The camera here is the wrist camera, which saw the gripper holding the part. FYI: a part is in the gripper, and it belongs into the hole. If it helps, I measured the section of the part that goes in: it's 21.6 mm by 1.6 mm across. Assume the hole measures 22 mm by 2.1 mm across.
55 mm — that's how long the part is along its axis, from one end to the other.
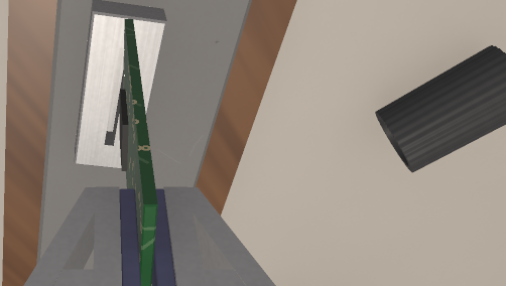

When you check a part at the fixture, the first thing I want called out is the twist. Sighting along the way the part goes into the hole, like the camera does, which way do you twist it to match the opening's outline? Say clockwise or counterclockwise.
clockwise

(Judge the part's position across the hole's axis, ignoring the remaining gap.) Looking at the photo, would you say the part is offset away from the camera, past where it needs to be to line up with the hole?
No

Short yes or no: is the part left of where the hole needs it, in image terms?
No

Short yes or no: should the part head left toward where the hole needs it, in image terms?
Yes
